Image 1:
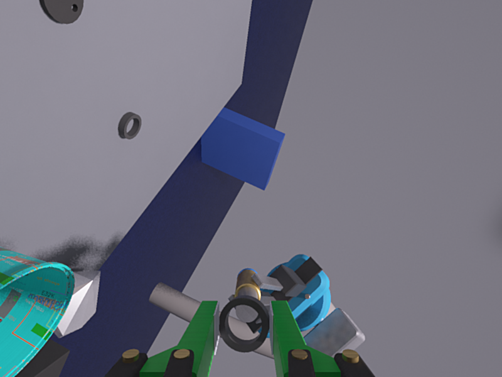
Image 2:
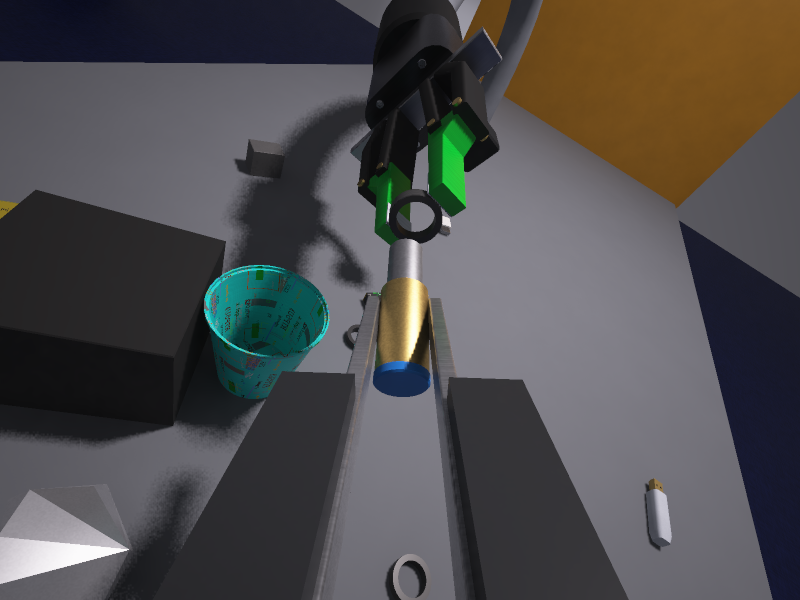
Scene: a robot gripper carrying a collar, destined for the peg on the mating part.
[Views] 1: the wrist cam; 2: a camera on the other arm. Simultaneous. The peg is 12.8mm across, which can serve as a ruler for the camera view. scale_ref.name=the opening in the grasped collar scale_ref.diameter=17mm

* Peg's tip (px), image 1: [247, 311]
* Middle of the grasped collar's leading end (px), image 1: [245, 320]
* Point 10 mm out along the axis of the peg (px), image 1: [246, 319]
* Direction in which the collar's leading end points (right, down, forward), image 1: [0.17, 0.16, 0.97]
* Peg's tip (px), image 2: [405, 251]
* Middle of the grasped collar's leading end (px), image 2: [415, 220]
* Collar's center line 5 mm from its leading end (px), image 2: [415, 215]
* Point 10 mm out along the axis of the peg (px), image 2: [406, 234]
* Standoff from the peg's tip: 24 mm
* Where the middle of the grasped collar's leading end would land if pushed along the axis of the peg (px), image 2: [415, 259]
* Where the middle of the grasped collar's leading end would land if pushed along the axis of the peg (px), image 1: [246, 300]
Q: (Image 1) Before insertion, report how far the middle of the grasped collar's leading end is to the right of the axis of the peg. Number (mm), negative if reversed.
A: 0
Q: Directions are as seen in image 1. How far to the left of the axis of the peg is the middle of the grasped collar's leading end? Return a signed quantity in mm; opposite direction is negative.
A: 0
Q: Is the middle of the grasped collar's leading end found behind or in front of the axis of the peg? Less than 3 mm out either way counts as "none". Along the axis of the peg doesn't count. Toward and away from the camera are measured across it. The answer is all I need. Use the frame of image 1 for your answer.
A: In front
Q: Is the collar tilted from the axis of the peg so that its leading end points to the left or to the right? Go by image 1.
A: Right
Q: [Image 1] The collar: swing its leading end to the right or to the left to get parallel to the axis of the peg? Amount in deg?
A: Left, 10.0°
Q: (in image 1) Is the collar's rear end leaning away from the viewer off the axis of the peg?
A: No
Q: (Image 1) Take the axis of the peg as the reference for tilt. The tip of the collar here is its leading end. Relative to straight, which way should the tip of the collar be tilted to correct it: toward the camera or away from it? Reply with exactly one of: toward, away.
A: toward
